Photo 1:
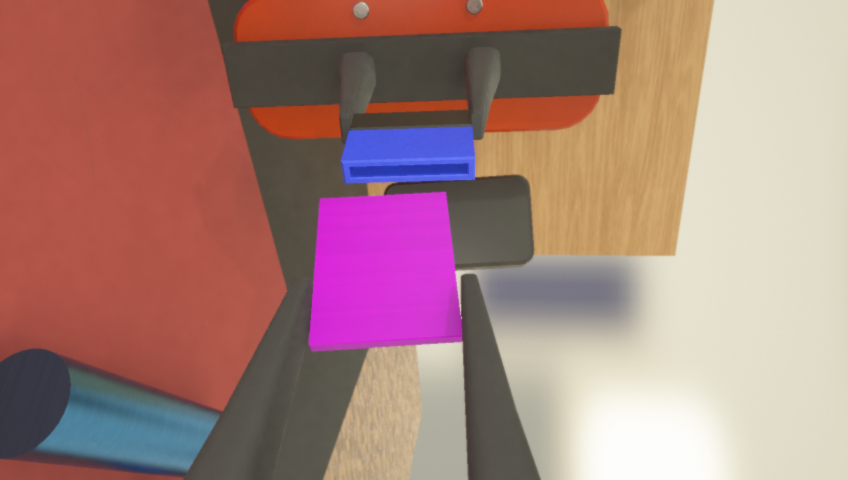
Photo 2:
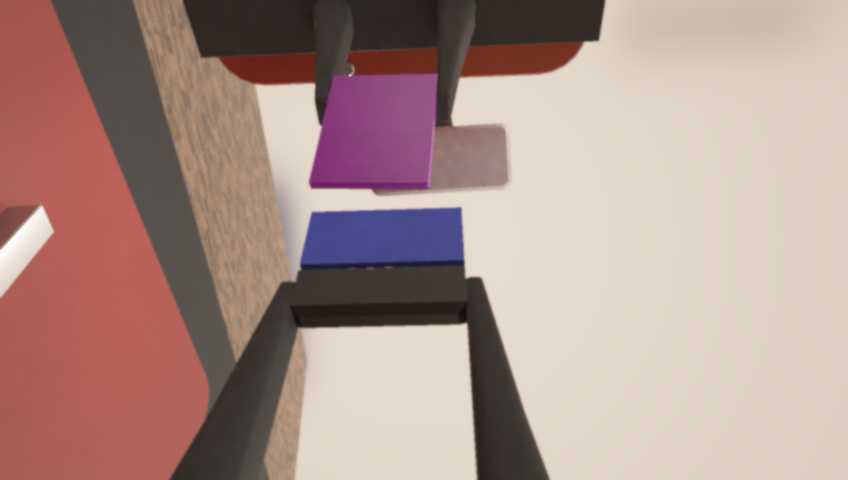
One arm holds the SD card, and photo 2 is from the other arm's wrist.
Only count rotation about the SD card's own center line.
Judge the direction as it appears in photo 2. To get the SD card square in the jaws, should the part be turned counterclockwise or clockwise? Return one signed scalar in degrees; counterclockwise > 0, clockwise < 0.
-2
